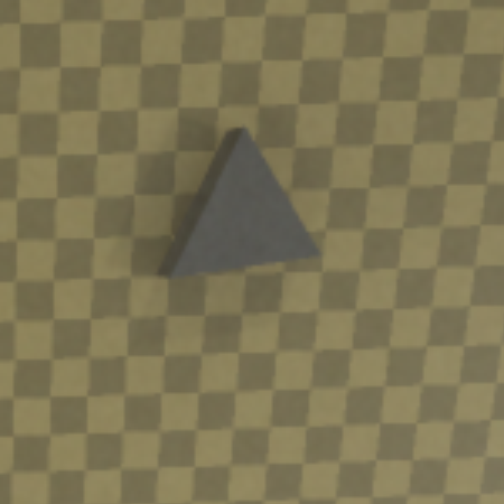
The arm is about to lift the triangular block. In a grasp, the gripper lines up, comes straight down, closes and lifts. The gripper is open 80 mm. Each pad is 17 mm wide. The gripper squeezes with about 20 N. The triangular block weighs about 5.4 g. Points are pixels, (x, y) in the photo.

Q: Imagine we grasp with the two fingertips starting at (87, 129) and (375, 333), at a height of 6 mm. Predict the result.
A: It's held firmly, and lifts cleanly.
